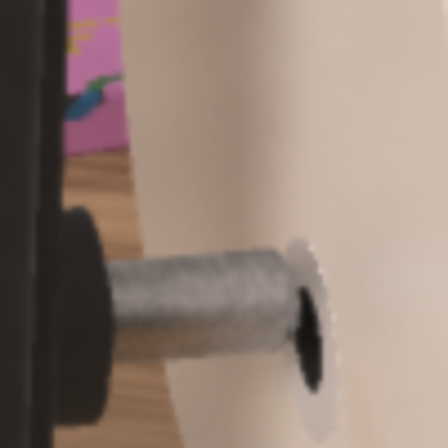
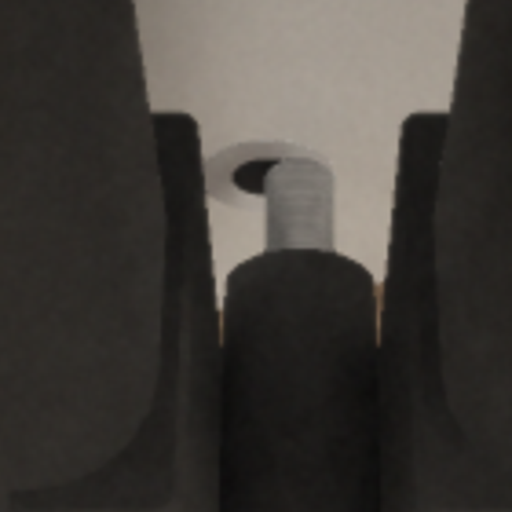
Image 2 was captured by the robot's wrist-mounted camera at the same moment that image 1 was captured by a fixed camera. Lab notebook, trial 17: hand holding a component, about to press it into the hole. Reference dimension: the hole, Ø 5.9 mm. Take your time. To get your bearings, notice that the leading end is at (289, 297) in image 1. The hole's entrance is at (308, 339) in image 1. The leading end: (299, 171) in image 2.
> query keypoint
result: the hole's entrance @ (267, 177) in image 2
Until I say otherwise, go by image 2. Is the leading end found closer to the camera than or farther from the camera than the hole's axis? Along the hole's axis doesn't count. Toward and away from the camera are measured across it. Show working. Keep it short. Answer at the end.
Image 2: leading end at (299, 171), hole at (267, 177)
Image 1: leading end at (289, 297), hole at (308, 339)
Let g be the gap along the axis, d the offset away from image 2's camera, and s the offset to the right in image 2
s ≈ 2.6 mm
In image 2 it looks -0.5 mm out along the axis: 0.84 g + 0.54 d - 0.01 s = -0.5
In image 1 it looks -2.4 mm across the axis (down is positive): 0.9 d + 0.43 s = -2.4
Solving: g = 1.9 mm, d = -3.9 mm
Final answer: closer
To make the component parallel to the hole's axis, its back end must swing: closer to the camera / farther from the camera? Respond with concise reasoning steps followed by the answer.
If it were straight, the component would be seen about 57° from end-on
It's seen about 54° from end-on
Its back end leans 57 - 54 = 3° closer to the camera, so its leading end points farther from the camera
Final answer: farther
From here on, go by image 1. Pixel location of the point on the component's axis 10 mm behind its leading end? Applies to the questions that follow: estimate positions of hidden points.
(105, 313)
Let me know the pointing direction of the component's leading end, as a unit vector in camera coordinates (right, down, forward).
[0.91, -0.02, 0.41]
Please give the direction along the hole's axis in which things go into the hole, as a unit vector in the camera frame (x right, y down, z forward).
[0.91, -0.07, 0.41]
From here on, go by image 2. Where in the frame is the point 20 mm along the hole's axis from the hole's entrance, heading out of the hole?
(267, 397)
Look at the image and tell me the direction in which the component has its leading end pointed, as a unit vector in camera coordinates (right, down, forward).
[0.00, -0.94, 0.33]
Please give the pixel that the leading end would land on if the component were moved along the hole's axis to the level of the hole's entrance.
(299, 151)
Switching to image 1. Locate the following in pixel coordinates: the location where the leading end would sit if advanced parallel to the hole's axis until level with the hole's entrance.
(322, 293)
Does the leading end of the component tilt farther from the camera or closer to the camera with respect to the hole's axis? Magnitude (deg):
1° farther
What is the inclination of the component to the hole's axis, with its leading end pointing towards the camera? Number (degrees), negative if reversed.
-1
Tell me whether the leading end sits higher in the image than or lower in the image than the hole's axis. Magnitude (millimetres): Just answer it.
2.4 mm higher
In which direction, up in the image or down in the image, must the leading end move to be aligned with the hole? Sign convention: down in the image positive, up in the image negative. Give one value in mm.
2.4
